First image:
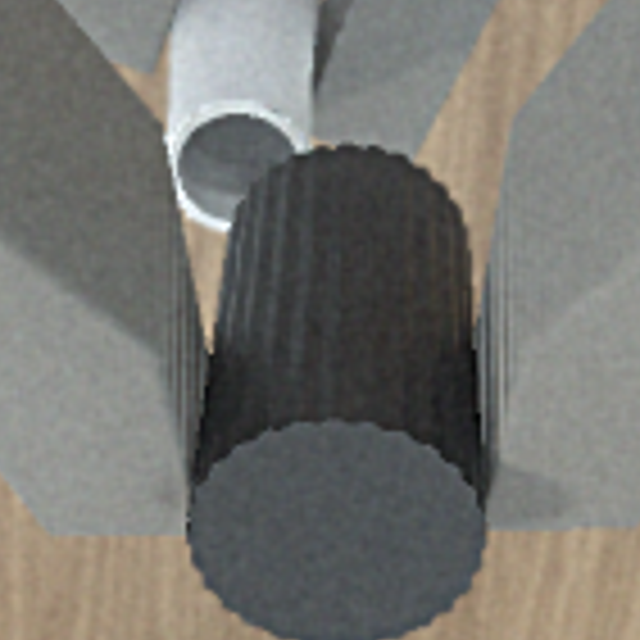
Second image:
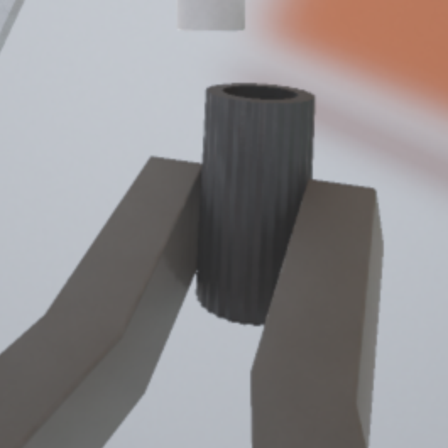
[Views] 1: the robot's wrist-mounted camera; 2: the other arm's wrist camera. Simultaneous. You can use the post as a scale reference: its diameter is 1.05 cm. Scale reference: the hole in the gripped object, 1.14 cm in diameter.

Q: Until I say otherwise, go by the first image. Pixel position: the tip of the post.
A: [238, 169]

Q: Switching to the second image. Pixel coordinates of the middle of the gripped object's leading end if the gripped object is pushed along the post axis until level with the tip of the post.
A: [259, 30]

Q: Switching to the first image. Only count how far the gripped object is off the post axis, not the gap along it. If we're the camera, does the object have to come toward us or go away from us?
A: toward us

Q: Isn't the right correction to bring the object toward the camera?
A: Yes

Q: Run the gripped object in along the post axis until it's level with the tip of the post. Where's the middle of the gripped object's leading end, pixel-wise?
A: [344, 185]

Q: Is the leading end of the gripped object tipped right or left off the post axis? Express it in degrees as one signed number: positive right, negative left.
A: 3

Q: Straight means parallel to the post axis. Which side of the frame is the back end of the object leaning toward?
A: Left

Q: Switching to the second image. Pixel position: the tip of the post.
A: [211, 29]

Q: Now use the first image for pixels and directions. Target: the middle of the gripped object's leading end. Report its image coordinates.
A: [348, 253]

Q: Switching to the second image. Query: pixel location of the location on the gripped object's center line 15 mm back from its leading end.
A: [255, 194]

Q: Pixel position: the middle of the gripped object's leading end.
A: [260, 92]

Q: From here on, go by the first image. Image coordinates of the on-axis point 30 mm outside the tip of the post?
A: [230, 424]

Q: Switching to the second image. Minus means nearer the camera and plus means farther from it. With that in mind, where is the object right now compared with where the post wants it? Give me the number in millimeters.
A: -1.4 mm

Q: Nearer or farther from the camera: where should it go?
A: farther
